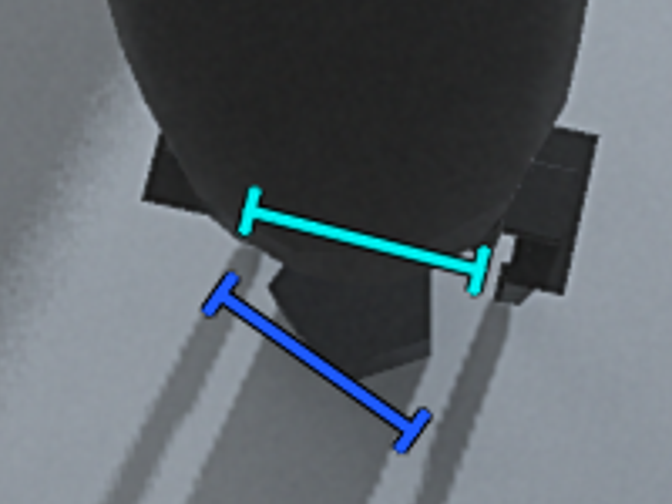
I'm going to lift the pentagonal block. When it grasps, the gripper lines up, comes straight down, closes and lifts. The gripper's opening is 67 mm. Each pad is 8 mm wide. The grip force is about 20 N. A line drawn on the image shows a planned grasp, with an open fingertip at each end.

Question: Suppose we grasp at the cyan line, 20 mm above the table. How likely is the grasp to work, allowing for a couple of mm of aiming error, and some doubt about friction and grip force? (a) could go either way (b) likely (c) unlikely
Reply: b
